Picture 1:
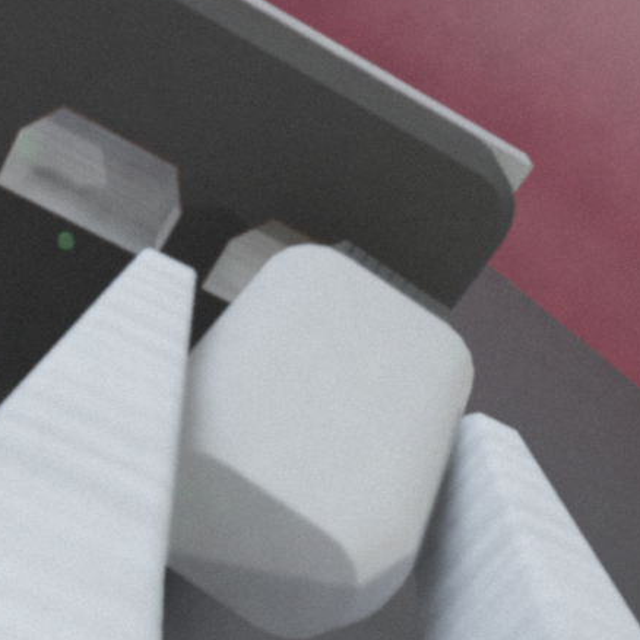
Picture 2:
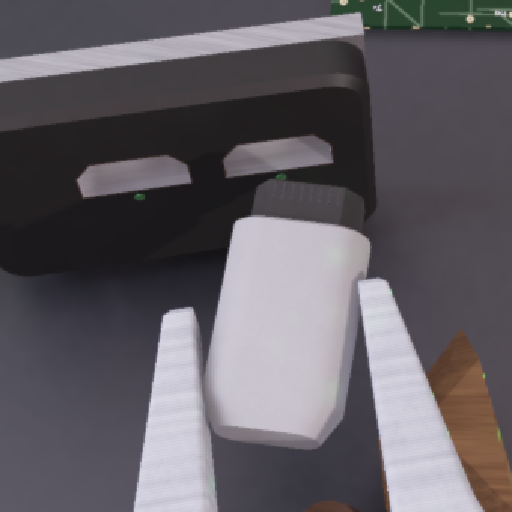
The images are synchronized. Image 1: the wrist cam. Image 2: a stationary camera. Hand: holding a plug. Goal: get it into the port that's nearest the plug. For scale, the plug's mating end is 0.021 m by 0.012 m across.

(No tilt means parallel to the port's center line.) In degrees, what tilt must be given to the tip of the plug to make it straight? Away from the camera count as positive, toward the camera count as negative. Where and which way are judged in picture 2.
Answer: +7°

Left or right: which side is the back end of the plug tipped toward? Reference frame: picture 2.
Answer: Left

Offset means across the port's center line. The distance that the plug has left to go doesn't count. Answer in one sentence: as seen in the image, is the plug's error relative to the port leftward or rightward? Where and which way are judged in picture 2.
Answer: Its error is rightward.

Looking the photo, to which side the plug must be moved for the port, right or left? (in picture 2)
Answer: Left

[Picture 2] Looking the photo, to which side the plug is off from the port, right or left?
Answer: Right

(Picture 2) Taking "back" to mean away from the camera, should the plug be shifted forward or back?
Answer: back
